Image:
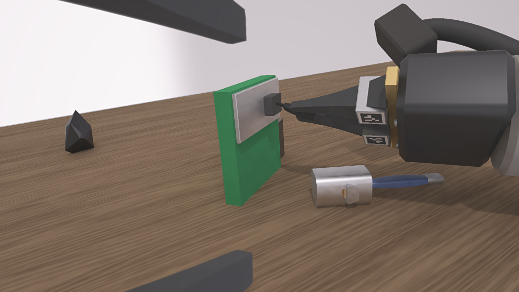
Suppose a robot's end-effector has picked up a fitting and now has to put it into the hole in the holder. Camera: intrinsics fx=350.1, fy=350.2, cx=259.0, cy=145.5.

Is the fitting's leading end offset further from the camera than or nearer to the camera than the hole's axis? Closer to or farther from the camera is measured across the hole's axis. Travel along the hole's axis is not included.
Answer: nearer
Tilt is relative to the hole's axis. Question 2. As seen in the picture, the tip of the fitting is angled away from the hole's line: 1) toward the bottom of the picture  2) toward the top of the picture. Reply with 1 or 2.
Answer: 2
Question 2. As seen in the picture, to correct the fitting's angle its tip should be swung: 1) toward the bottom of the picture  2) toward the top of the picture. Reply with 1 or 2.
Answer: 1
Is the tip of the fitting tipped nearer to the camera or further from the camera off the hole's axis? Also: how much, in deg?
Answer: 0 degrees
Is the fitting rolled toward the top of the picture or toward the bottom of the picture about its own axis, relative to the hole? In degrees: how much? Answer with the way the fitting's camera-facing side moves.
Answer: Hard to tell from this view: probably between 62 degrees up and 11 degrees down. I'd look again from closer, or from another side.
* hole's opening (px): [276, 104]
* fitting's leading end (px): [278, 104]
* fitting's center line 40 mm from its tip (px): [330, 122]
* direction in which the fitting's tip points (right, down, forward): [-0.86, -0.36, 0.35]
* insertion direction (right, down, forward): [-0.91, -0.07, 0.42]
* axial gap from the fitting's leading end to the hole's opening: 0.0032 m
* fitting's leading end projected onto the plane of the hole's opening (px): [274, 104]
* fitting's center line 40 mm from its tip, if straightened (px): [333, 105]
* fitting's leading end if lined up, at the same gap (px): [281, 104]
